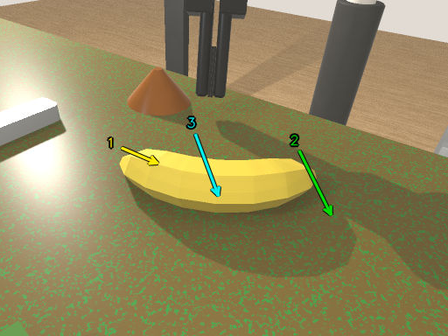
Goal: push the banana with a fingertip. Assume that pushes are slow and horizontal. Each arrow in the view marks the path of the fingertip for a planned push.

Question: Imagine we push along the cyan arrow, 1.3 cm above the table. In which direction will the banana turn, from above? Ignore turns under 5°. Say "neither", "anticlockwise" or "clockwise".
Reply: anticlockwise
